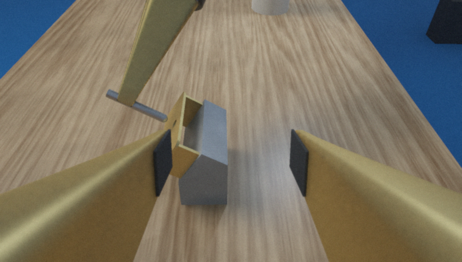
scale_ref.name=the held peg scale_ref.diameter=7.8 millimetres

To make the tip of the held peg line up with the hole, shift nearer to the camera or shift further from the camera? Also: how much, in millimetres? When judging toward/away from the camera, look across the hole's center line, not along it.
Hard to tell from this view: probably between 2.0 mm nearer and 16.0 mm further. A closer look or another angle would help.
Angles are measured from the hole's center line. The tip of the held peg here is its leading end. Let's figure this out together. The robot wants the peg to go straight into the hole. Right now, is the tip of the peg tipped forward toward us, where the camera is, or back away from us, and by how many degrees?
Forward toward us, 12 degrees.
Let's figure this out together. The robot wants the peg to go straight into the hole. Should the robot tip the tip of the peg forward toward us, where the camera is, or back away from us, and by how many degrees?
Back away from us, 12 degrees.
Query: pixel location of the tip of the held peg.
(167, 120)
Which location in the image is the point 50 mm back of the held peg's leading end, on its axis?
(114, 95)
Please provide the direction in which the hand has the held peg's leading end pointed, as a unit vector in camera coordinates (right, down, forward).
[0.89, 0.41, 0.17]
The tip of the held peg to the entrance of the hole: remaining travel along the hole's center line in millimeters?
7.9 mm
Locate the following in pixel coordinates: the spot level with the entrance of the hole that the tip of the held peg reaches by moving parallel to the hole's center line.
(175, 123)
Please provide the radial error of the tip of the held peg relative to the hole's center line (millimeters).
3.3 mm
